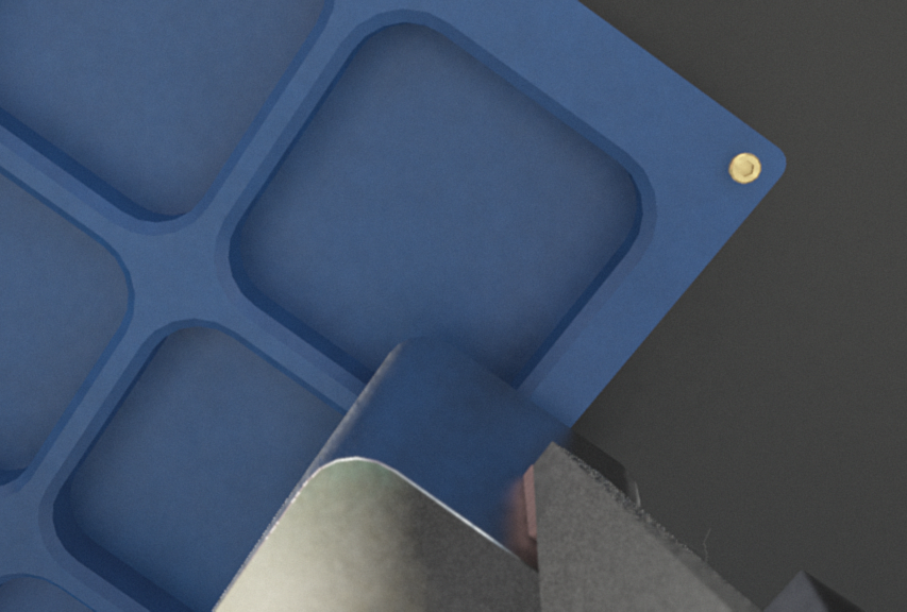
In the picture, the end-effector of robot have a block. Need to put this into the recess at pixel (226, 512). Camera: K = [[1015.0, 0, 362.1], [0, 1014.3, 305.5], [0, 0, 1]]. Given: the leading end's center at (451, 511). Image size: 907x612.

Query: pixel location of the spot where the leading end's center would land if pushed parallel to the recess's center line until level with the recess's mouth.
(452, 507)
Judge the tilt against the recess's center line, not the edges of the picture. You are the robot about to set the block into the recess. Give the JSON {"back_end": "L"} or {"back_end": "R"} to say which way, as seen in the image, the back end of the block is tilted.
{"back_end": "L"}
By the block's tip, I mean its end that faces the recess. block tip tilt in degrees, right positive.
3.8
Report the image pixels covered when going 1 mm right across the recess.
5.3
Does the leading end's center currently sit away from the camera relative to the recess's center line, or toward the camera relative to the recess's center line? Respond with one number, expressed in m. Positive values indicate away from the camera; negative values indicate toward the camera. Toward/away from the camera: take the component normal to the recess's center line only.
-0.017
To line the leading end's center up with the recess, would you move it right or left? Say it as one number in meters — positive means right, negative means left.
-0.039
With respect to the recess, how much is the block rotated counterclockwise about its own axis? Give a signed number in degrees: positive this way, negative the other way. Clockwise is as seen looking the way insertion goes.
1.6
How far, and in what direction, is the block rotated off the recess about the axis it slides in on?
1.6 degrees counterclockwise
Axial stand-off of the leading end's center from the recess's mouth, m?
0.002 m
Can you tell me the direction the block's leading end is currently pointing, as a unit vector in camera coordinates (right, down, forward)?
[0.19, -0.21, 0.96]
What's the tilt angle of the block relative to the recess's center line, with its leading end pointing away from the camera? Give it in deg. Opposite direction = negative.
0.8
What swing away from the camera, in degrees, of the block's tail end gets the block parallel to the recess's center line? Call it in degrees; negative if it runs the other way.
0.8
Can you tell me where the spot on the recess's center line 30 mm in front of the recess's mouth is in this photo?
(177, 595)
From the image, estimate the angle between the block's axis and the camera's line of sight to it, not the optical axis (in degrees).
24.2°
